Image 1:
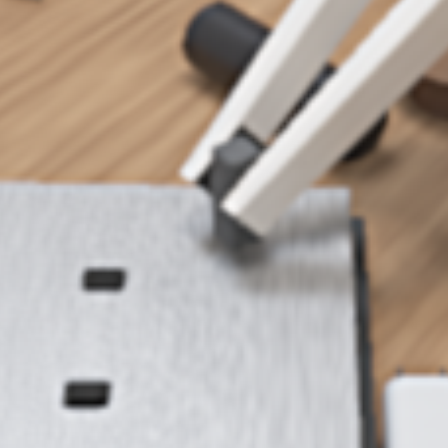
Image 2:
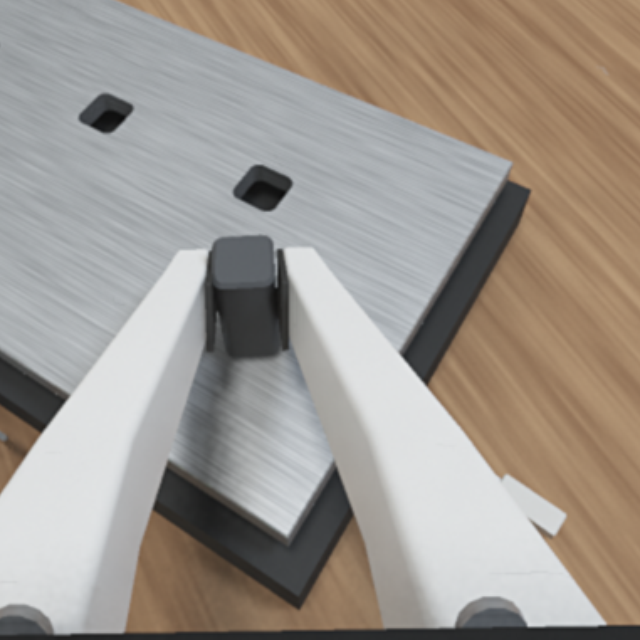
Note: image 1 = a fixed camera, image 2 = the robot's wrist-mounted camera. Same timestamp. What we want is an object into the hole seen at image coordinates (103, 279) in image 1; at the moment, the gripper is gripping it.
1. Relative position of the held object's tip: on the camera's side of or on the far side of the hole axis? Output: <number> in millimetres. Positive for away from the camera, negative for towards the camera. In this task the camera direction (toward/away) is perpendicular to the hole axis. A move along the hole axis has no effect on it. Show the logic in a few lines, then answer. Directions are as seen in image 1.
Image 1: lower end at (238, 236), hole at (103, 279)
Image 2: lower end at (252, 333), hole at (262, 187)
Let g be the gap along the axis, d the offset away from image 1's camera, and s the offset to the right in image 1
s ≈ 39.8 mm
In image 1 it looks 11.0 mm out along the axis: 0.82 g + 0.57 d - 0.03 s = 11.0
In image 2 it looks -33.8 mm out along the axis: 0.61 g - 0.42 d - 0.67 s = -33.8
Solving: g = 1.5 mm, d = 19.2 mm
=> 19.2
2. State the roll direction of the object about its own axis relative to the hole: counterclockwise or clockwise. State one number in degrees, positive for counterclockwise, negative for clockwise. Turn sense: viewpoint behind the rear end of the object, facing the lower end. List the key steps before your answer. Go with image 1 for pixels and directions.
Across its lower end, its midline runs from (222, 242) to (253, 231)
Matched to the hole, that would run from (219, 236) to (256, 236)
So it's rolled about 34° counterclockwise
=> 34
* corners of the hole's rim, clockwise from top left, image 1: (83, 266), (128, 267), (125, 292), (78, 292)
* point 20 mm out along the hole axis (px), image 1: (100, 223)
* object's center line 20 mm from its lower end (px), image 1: (236, 181)
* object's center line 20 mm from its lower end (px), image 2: (246, 289)
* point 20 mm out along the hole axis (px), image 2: (258, 137)
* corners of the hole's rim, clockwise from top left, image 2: (255, 161), (297, 180), (270, 215), (228, 194)
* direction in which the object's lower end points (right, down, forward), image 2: [0.08, 0.57, 0.82]
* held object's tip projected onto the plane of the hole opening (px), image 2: (252, 336)
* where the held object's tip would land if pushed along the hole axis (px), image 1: (238, 240)
